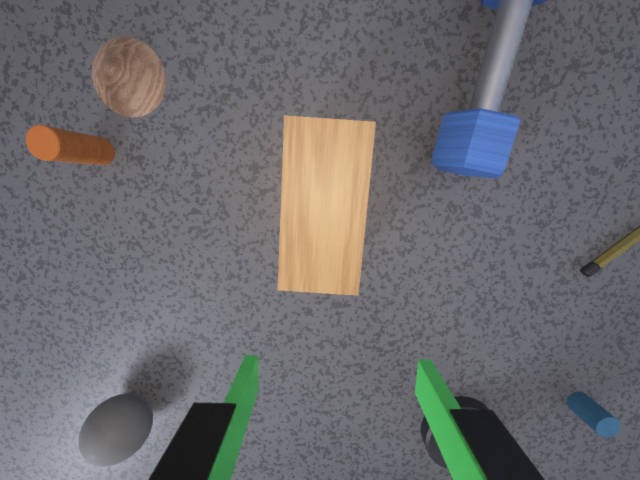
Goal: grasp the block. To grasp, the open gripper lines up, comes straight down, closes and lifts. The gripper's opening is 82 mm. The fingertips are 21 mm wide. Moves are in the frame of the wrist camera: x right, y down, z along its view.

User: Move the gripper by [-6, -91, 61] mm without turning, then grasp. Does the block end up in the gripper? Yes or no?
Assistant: Yes
